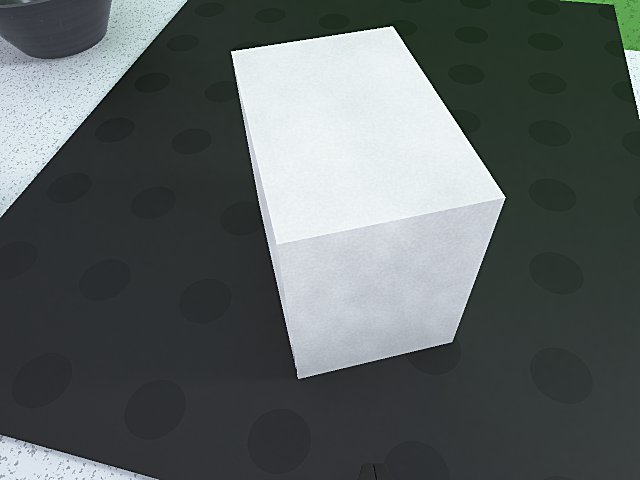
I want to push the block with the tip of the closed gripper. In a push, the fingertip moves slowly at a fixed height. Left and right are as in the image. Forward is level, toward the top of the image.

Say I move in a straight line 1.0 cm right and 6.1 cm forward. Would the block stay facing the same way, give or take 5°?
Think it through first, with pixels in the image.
The push goes from (373, 471) to (390, 293).
In the image, it goes mostly up.
The center of mass is at (345, 202). Projected to the push's height, it's at (345, 245).
The push's line passes right of the center of mass.
Pushing up, right of the center of mass, turns it counterclockwise.
Answer: No

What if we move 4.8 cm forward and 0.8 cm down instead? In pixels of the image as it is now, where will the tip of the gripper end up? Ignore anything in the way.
(363, 334)

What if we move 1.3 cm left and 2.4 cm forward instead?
(327, 392)

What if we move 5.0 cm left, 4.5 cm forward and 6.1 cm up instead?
(175, 218)
